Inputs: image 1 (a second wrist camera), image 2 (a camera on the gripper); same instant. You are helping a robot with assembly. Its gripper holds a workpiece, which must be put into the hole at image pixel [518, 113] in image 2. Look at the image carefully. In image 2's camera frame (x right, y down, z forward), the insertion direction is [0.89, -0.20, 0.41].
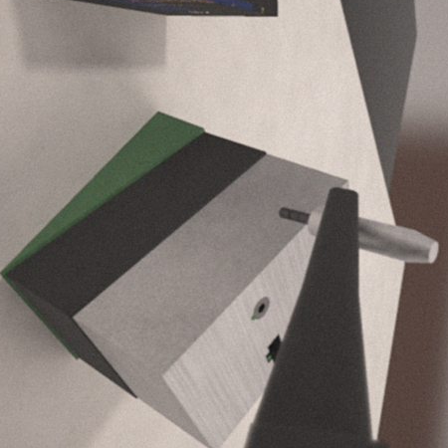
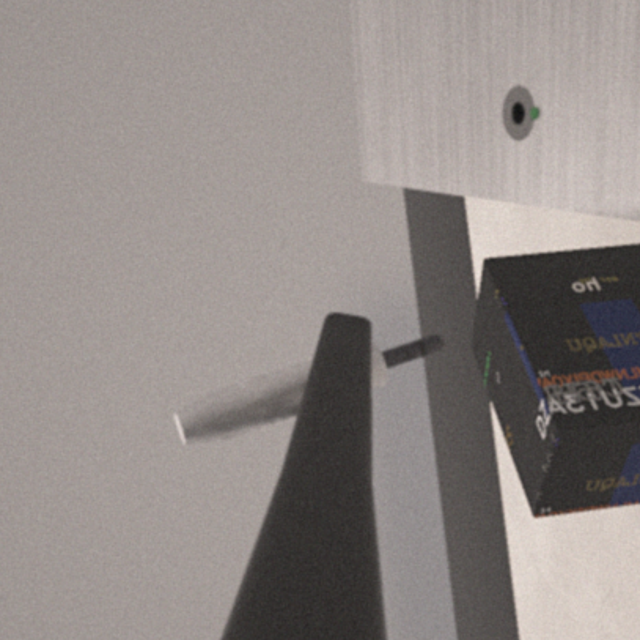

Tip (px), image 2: [439, 341]
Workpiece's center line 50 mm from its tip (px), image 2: [191, 424]
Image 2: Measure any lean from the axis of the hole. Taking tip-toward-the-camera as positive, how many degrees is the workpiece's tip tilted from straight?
2.8 degrees
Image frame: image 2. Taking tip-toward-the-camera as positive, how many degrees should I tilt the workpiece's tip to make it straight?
-2.8 degrees
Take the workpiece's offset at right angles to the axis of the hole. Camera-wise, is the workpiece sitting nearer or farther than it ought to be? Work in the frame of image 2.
farther
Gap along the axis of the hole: 10 mm
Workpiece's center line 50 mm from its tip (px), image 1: [426, 250]
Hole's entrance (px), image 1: [261, 308]
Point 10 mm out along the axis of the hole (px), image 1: [282, 318]
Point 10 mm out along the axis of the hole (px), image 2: [468, 117]
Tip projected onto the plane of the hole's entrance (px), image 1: [257, 203]
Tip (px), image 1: [281, 212]
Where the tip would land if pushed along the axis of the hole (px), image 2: [480, 332]
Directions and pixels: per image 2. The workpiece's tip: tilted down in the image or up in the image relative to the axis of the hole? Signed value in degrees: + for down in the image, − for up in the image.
-5.9
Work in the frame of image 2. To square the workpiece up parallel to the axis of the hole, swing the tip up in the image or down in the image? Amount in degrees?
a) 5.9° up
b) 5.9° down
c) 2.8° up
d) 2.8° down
b
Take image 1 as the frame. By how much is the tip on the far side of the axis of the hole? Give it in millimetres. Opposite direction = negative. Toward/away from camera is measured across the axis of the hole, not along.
-29
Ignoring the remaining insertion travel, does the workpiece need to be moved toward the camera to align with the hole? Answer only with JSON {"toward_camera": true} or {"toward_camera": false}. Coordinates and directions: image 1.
{"toward_camera": false}
